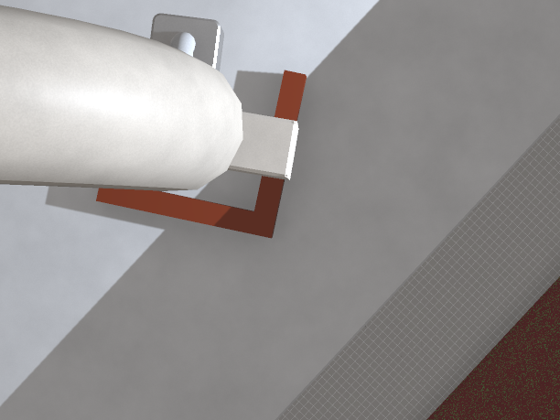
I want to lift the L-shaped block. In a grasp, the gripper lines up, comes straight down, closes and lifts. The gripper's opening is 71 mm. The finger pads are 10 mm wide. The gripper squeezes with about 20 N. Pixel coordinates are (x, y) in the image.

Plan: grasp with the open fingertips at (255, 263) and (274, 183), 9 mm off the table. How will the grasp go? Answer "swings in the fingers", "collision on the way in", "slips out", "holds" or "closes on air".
collision on the way in
